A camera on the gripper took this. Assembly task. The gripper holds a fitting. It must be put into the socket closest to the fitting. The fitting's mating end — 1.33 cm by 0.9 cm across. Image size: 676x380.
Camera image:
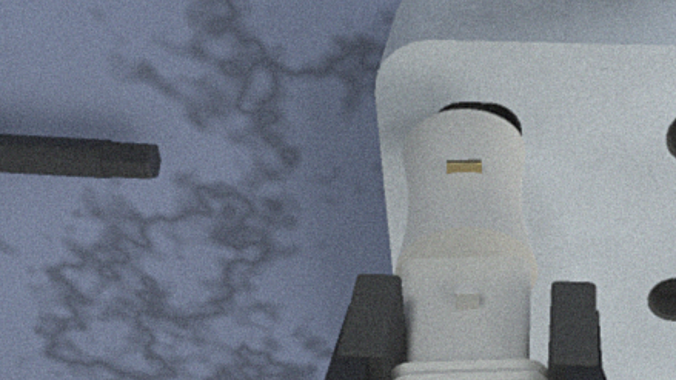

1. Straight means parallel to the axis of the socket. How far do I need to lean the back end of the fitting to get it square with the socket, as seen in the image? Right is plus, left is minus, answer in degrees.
-6°

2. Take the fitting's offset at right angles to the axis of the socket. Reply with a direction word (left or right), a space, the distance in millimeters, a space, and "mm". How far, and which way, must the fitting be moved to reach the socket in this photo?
right 2.5 mm
